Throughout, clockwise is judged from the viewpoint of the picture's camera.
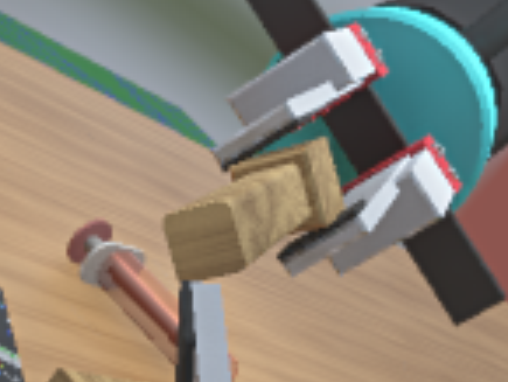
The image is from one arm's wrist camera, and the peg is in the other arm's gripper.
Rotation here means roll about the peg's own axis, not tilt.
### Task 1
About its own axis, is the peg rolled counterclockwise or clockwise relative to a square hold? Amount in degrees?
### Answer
17 degrees clockwise
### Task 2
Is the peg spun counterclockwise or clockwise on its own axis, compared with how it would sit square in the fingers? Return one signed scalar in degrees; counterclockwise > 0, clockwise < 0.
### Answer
-17
